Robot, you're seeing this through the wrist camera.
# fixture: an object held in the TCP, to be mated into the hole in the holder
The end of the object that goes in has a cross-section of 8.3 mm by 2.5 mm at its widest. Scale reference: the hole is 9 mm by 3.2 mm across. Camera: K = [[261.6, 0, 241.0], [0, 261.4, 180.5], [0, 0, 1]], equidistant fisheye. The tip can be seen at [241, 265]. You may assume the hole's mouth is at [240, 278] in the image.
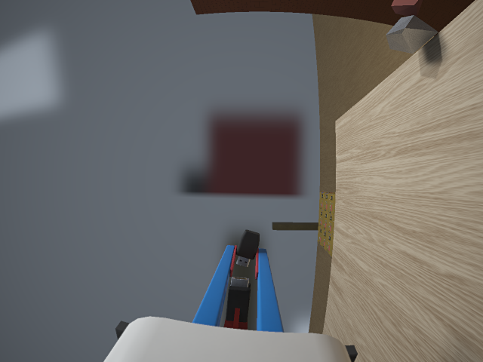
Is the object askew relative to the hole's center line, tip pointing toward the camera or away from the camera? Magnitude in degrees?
away, 8 deg
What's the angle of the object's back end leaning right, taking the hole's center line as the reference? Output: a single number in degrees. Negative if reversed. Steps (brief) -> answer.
Tip at [241, 265]
20 mm back along its center line: [250, 238]
If it were straight, that would be at [244, 236]
The difference has a component of 6.0 px right
At about 1.49 px/mm, that's 6.0 / 1.49 = 4.0 mm
Its back end leans asin(4.0 / 20) = 12° that way, so its tip points left
Answer: 12
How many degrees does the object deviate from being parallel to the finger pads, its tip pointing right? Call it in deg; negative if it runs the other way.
-12
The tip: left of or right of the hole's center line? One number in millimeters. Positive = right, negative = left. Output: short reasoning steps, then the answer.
Tip at [241, 265], hole at [240, 278]
Gap along the axis ≈ 9.1 mm
Pushed straight in, it lands at [240, 277]
Its miss has a component of 0.3 px right
Scale that way ≈ 1.47 px/mm
Offset = 0.3 / 1.47 = 0.2 mm
Answer: 0.2
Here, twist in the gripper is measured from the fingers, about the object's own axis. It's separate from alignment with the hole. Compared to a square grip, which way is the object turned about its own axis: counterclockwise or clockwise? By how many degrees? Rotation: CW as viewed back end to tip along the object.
Hard to tell from this view: somewhere between 12 deg clockwise and 27 deg counterclockwise. A closer look or another angle would help.
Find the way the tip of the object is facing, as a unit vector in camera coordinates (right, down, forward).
[-0.29, 0.96, 0.02]
